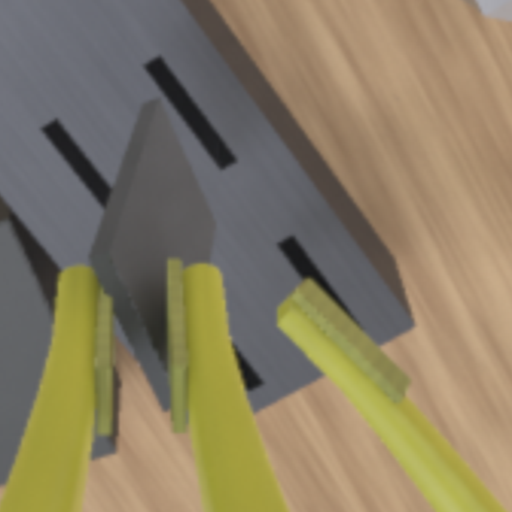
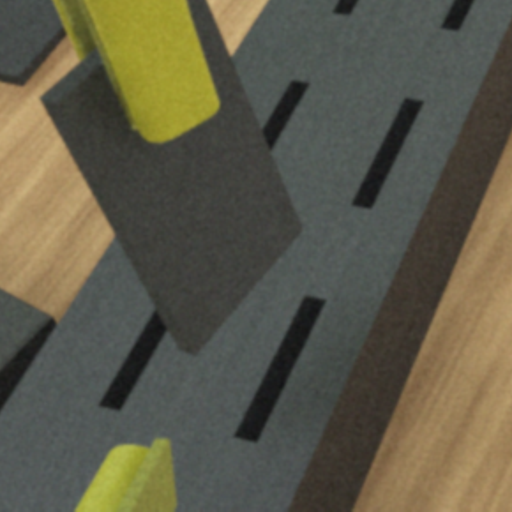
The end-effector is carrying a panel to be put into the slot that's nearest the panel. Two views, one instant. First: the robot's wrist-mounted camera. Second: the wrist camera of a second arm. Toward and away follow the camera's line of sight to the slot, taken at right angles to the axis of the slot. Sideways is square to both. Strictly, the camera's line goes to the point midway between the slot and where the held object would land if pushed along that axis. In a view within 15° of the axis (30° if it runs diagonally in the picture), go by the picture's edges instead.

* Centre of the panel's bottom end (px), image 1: (180, 163)
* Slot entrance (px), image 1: (191, 113)
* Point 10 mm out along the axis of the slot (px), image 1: (191, 137)
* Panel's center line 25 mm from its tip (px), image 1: (161, 237)
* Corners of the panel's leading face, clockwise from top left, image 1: (142, 102), (159, 96), (216, 222), (200, 227)
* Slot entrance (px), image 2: (282, 365)
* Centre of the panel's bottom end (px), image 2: (243, 288)
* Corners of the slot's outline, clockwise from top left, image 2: (304, 295), (327, 299), (256, 442), (233, 437)
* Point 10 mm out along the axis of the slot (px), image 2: (267, 332)
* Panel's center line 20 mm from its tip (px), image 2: (200, 198)
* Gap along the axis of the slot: 19.9 mm
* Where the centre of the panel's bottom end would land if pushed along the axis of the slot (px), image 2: (274, 357)
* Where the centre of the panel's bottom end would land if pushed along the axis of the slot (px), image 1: (179, 114)

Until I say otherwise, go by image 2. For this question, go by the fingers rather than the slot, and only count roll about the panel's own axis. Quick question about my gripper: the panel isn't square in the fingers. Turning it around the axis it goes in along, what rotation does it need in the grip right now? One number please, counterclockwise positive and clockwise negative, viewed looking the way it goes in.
-23°

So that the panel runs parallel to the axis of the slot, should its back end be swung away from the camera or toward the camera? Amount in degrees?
7 deg toward

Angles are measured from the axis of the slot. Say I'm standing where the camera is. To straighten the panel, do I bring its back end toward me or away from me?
Toward

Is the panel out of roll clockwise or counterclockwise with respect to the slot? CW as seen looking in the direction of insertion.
Clockwise

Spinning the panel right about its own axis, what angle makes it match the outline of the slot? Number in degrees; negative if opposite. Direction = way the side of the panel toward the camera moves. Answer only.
11

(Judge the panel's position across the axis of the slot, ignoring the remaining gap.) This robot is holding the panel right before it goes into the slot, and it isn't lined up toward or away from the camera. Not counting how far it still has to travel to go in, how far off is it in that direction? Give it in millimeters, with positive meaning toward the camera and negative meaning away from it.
-2.2 mm

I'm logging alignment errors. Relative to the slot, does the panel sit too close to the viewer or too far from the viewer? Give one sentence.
It sits too far from the viewer.

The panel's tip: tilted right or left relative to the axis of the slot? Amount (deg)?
2 deg right

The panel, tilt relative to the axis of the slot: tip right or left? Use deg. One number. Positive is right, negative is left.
2

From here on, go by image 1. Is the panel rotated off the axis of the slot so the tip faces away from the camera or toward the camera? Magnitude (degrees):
0 deg

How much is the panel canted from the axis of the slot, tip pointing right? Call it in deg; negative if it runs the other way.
7

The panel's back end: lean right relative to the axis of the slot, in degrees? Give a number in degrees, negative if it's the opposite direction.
-7
